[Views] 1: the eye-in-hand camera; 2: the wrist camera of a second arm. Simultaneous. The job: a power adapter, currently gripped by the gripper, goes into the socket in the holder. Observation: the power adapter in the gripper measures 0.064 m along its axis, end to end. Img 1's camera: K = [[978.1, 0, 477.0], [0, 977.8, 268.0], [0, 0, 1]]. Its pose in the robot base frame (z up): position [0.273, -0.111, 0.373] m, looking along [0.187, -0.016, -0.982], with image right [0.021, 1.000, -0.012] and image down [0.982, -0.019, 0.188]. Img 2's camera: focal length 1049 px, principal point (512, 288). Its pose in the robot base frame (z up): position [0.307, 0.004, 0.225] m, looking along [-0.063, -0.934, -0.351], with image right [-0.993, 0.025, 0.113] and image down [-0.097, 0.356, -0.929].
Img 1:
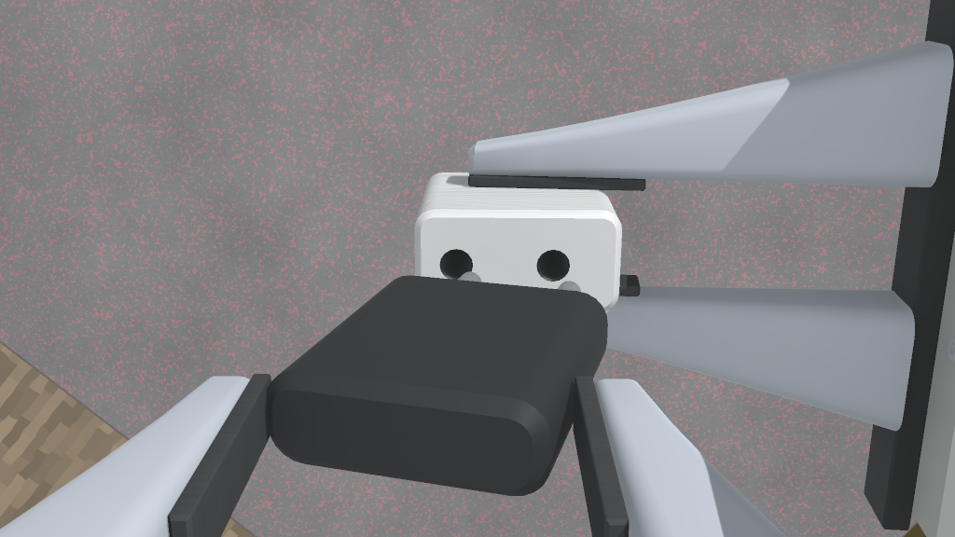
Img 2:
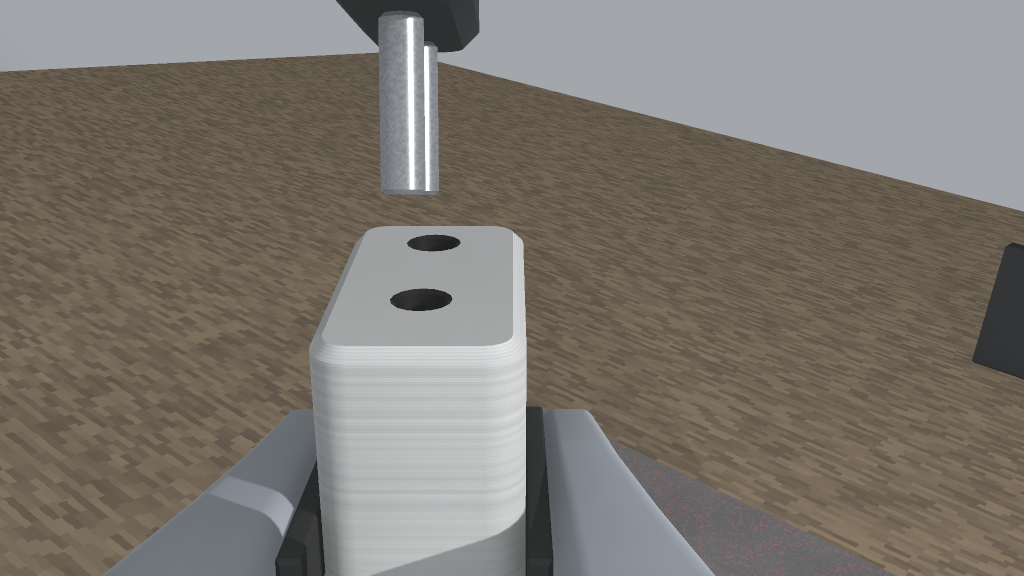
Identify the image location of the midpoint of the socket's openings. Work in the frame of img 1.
(504, 265)
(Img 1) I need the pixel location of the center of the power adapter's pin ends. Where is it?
(520, 286)
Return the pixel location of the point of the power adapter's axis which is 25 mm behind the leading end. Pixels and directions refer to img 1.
(482, 333)
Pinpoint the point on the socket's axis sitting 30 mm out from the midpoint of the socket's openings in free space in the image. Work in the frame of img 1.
(506, 318)
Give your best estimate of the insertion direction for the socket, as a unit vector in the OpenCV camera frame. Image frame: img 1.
[0.01, -0.30, 0.95]
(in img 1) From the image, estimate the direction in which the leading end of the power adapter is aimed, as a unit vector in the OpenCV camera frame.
[0.29, -0.29, 0.91]
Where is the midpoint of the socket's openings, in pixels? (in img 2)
(428, 269)
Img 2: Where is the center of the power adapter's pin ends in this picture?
(412, 194)
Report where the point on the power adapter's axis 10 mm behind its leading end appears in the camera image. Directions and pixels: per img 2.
(411, 100)
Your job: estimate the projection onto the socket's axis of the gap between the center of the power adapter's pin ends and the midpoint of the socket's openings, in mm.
9.4
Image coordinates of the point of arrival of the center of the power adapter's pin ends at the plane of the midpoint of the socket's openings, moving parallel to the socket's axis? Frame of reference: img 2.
(415, 277)
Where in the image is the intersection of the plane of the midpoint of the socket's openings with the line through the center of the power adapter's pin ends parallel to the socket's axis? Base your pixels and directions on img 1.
(518, 271)
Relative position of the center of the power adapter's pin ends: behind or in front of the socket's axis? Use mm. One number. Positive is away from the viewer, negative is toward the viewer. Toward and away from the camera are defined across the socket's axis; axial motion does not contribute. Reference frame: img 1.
+1.4
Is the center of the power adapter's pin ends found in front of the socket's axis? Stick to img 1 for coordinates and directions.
No
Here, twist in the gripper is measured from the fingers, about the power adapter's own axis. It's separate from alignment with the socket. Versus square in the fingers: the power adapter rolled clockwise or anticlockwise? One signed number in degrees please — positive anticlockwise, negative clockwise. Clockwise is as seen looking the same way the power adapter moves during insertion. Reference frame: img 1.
0
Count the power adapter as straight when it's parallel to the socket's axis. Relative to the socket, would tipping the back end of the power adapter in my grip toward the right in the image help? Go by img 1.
Yes
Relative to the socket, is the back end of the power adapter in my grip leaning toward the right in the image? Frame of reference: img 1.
No
